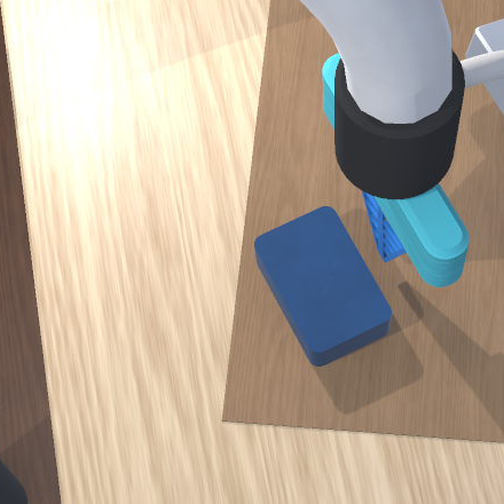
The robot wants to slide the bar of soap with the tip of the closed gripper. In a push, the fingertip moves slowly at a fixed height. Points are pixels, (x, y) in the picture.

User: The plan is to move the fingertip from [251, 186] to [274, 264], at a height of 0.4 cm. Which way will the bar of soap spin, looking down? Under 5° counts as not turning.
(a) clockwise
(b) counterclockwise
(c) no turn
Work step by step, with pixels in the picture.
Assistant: In the picture, it goes mostly down.
The center of mass is at [322, 285]. Projected to the push's height, it's at [322, 291].
The push's line passes left of the center of mass.
Pushing down, left of the center of mass, turns it counterclockwise.
Answer: b
